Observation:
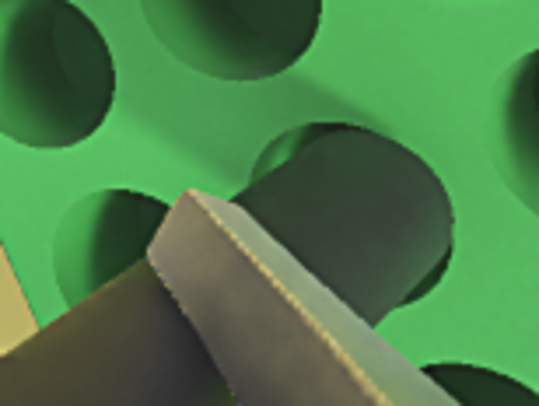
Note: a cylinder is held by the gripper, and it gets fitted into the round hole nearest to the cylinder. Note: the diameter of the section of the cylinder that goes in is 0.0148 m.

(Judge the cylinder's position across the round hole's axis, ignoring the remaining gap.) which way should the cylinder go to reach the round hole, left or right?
left

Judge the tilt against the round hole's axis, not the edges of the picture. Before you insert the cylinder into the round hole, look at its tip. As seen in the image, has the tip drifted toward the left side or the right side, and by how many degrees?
The right side, 2 degrees

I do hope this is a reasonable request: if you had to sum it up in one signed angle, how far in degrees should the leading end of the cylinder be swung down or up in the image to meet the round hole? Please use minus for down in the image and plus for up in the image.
-4°

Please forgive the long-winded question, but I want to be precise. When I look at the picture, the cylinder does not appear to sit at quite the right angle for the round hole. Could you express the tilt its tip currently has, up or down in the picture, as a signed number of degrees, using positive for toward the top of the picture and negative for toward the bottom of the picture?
+4°

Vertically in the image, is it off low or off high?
High

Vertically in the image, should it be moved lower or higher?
Lower

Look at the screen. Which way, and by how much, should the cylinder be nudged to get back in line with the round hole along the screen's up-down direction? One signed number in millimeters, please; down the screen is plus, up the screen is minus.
+2.1 mm
